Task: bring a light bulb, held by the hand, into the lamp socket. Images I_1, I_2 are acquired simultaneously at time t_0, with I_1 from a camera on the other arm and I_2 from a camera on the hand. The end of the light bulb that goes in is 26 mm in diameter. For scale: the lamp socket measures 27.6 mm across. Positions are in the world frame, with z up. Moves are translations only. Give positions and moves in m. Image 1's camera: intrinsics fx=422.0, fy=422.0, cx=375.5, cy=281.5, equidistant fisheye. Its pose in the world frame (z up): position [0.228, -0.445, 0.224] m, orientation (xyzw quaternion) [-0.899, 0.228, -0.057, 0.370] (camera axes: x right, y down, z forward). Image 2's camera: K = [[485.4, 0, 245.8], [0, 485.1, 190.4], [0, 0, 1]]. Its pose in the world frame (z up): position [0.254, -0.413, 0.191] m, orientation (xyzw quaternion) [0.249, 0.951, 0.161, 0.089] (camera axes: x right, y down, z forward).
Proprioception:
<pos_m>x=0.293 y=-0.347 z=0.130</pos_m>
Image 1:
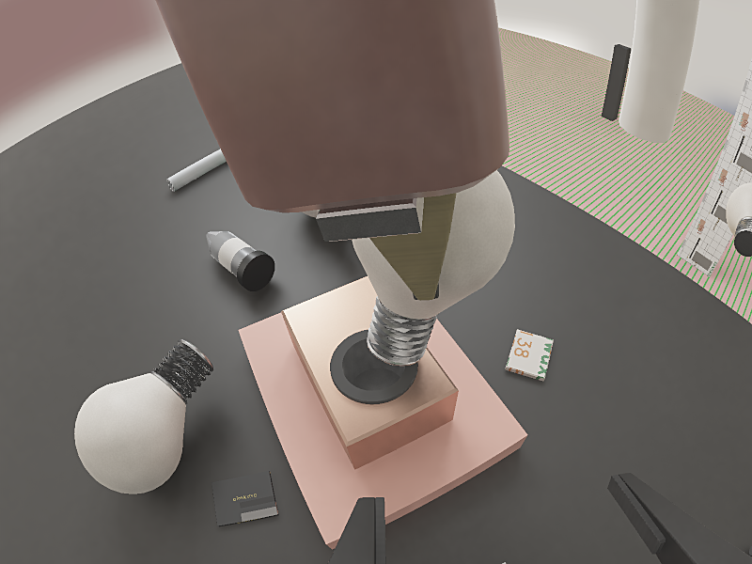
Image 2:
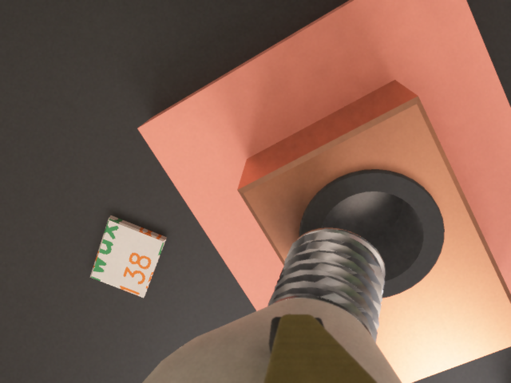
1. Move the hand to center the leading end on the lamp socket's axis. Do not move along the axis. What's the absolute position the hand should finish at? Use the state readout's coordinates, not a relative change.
x=0.283 y=-0.346 z=0.130

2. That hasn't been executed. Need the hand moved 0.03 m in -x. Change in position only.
x=-0.030 y=0.000 z=0.000
